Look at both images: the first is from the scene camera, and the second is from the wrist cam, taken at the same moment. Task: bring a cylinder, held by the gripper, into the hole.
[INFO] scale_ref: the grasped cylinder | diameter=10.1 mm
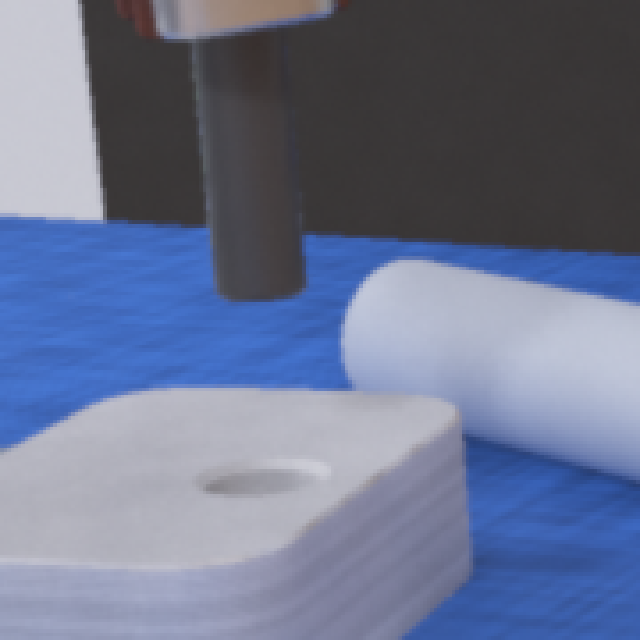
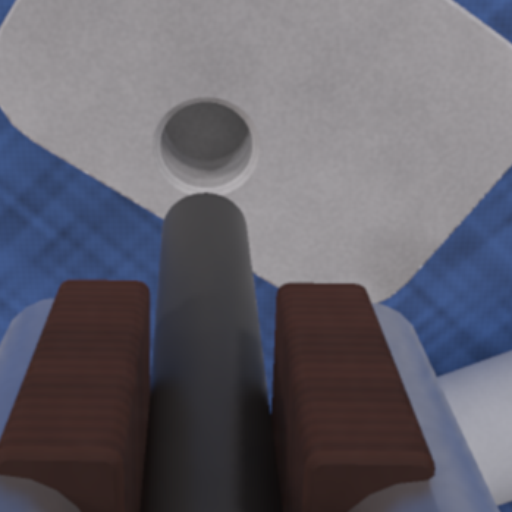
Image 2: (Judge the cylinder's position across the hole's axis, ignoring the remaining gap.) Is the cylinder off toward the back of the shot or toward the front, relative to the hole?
Toward the back
